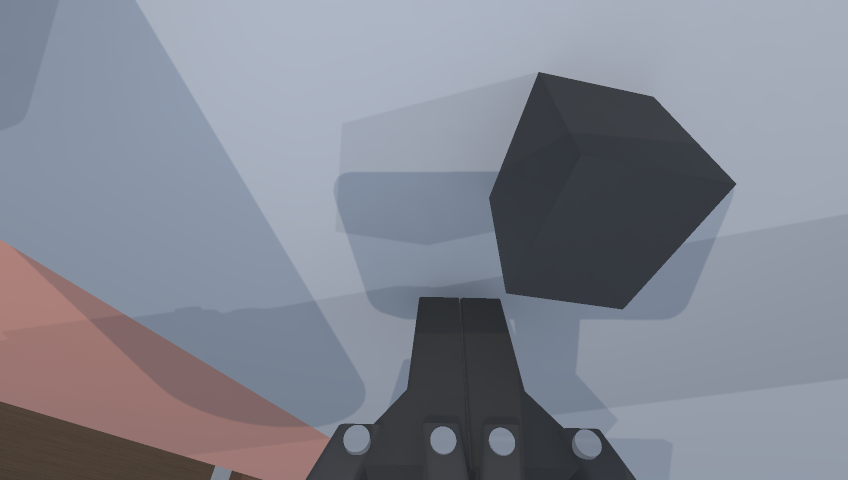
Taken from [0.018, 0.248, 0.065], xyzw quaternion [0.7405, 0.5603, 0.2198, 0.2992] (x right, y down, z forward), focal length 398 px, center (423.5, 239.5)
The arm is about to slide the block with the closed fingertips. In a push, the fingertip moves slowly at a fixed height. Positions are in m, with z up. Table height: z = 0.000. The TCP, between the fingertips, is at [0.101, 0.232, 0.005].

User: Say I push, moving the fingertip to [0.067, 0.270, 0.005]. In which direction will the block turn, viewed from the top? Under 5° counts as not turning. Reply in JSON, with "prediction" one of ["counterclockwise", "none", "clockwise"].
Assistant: {"prediction": "counterclockwise"}
